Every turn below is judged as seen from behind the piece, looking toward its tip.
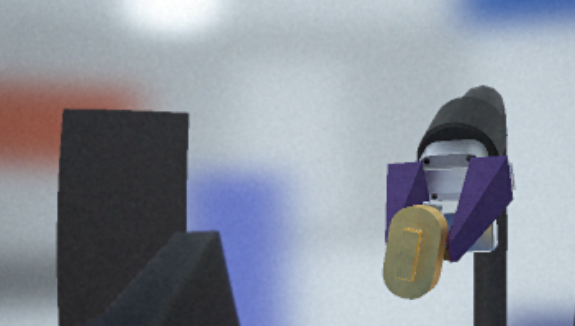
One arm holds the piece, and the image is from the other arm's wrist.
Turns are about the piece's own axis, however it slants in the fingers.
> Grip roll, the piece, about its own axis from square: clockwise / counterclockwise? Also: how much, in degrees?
14° counterclockwise
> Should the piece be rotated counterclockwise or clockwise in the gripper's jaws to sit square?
clockwise
